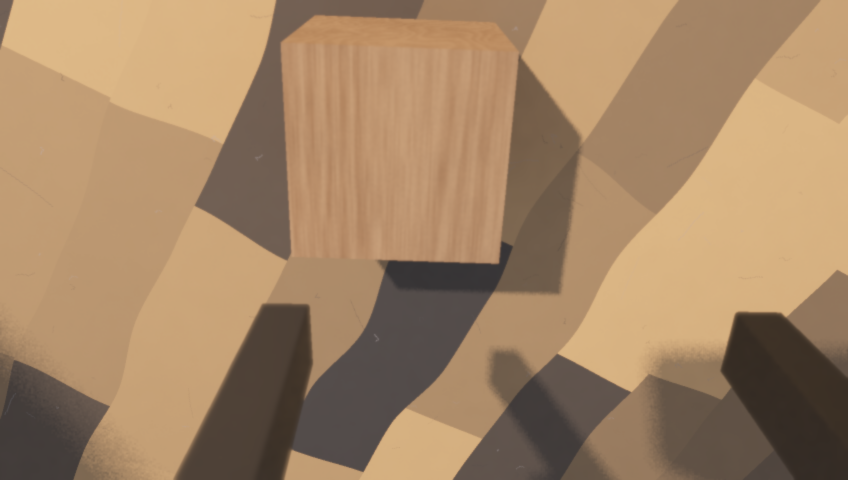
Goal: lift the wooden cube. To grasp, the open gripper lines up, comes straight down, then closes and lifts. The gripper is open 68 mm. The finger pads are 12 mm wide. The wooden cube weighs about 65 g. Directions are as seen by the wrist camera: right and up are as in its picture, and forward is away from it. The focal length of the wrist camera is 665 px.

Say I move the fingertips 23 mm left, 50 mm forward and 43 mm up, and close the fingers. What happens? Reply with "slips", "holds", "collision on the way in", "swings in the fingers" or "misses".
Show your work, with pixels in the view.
Open fingertips: (251, 126) and (535, 132)
Their height above the table: 30 mm
Way in: clear.
The fingers overlap it by 18 mm from their tips.
Width at the pads: 47 mm
Once gripped, the pads press on it head-on.
Weight: about 65 g
Center of mass: (400, 131), 2 mm horizontally from the middle of where it's gripped
The pads can hold that.
Answer: holds
